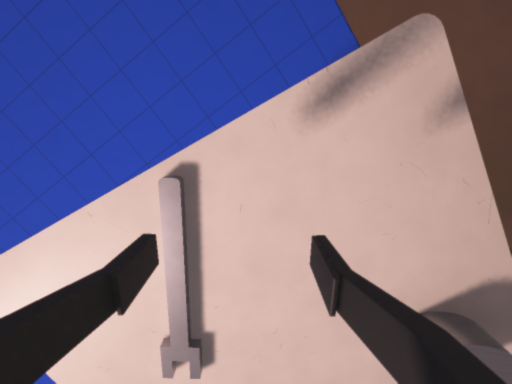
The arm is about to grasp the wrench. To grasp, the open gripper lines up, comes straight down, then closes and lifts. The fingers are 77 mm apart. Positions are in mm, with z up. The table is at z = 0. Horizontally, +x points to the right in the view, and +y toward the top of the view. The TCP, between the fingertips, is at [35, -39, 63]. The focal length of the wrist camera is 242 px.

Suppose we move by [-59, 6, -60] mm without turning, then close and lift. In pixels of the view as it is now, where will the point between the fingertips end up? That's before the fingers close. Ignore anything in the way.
[160, 201]

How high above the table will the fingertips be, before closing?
4 mm

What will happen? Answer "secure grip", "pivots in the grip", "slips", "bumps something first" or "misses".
secure grip
